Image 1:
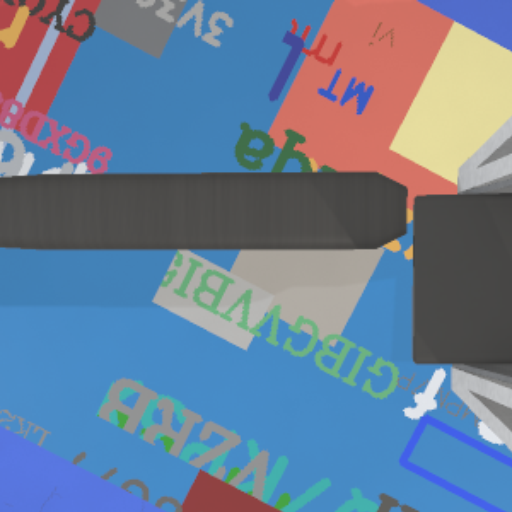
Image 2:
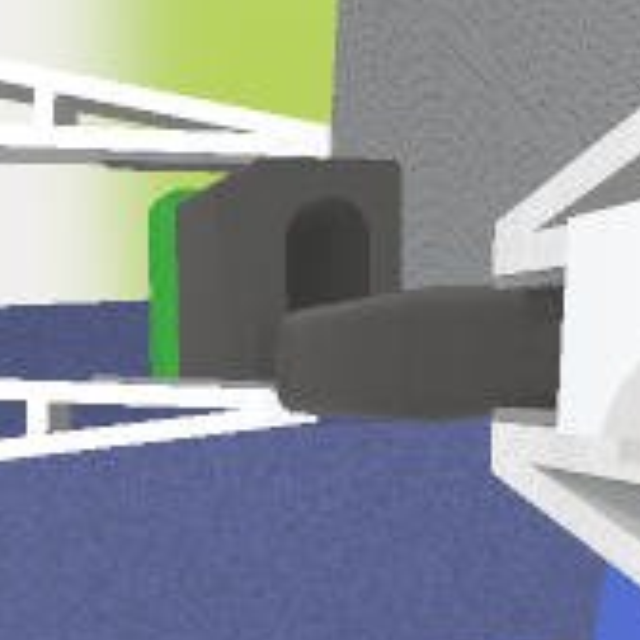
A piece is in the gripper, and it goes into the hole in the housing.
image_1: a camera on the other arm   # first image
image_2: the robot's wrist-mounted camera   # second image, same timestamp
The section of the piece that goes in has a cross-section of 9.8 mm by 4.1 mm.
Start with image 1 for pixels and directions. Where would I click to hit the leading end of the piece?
(406, 210)
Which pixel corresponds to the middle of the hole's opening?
(413, 283)
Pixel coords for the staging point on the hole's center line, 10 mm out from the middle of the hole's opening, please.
(339, 284)
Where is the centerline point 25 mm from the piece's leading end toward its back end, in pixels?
(213, 211)
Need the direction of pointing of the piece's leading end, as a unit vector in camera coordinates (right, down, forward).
[1.00, 0.01, -0.06]
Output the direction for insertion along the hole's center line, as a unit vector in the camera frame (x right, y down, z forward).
[1.00, 0.00, -0.09]
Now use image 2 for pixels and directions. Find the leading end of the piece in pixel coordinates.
(289, 362)
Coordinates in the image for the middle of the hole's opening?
(328, 268)
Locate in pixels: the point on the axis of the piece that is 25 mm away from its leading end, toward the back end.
(357, 358)
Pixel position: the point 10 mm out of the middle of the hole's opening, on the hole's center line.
(359, 260)
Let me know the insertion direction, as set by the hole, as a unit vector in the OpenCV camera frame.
[-0.22, -0.14, 0.97]
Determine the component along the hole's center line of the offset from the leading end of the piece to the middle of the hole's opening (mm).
0.9
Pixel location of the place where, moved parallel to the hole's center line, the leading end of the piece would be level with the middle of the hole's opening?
(286, 362)
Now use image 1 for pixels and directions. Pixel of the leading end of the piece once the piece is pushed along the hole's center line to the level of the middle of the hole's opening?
(413, 210)
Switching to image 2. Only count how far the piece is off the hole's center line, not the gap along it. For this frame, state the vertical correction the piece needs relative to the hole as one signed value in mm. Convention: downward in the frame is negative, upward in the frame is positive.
+8.2 mm
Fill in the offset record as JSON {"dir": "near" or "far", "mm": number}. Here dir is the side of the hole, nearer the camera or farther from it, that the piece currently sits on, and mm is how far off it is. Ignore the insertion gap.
{"dir": "near", "mm": 5.8}
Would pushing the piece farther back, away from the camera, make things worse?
No
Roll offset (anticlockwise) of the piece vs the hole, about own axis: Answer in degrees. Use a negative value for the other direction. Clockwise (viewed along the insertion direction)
-3
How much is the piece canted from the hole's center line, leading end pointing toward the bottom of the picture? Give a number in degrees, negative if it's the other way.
0
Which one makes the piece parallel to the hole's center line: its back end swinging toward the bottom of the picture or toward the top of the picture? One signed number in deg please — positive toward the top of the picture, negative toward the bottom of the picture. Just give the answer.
0
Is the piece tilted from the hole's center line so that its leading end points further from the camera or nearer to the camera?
further
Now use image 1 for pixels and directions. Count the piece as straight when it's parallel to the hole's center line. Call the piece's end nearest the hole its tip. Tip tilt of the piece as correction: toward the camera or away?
As correction, the tip should be tilted 2° toward the camera.
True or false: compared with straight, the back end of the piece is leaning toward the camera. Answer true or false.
true
